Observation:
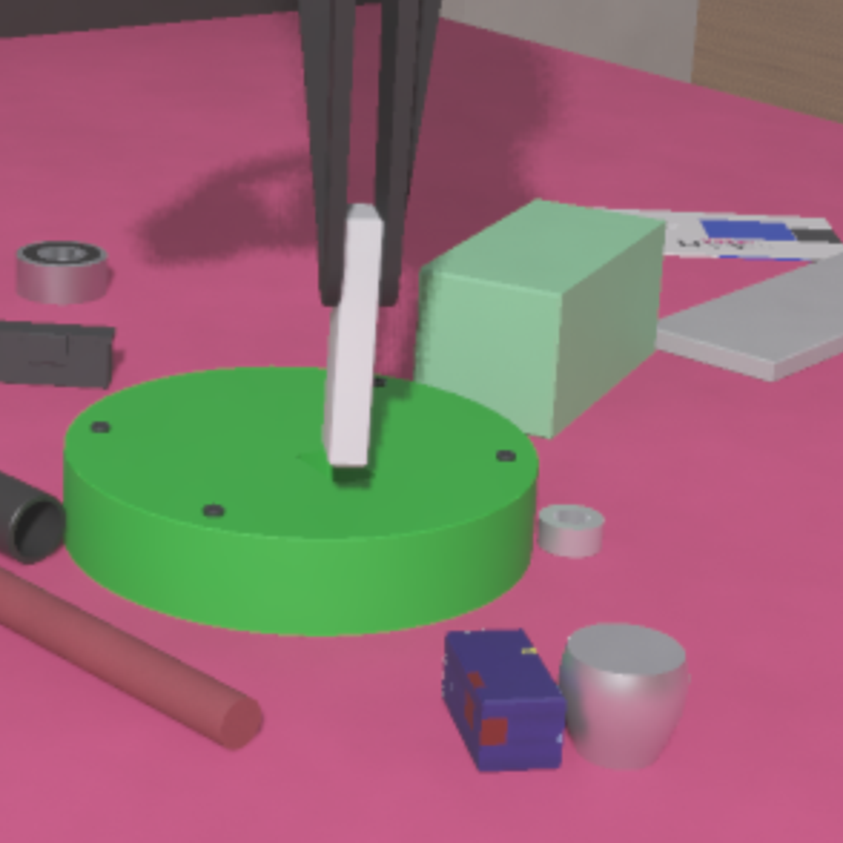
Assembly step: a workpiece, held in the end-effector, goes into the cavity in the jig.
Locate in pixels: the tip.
x=344, y=454

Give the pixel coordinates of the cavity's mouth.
x=336, y=465

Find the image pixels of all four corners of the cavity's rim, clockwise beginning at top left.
x=294, y=455, x=334, y=448, x=379, y=476, x=338, y=484

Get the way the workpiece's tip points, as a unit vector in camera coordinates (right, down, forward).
[-0.06, 0.97, 0.23]

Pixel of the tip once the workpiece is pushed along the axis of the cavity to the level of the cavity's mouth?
x=341, y=512

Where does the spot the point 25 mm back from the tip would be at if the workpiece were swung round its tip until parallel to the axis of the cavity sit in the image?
x=349, y=342

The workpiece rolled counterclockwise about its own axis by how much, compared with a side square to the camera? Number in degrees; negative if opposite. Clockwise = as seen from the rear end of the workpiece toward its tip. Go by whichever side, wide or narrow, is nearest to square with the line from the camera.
7

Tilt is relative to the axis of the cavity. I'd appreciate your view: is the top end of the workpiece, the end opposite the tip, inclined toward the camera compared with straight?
No

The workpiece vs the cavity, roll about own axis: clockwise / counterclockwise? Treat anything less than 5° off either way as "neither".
clockwise

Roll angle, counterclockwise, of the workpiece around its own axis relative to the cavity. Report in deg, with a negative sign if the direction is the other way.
-26

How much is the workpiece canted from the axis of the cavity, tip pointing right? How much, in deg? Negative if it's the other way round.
-1

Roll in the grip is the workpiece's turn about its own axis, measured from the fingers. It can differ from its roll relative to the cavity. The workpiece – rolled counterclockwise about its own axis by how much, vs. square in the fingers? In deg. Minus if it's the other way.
0

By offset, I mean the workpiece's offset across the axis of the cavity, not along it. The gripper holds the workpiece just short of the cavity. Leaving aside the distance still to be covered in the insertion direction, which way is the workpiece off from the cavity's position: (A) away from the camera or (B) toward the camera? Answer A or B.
B

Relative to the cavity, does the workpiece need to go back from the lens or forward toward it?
Back from the lens, 27 mm.
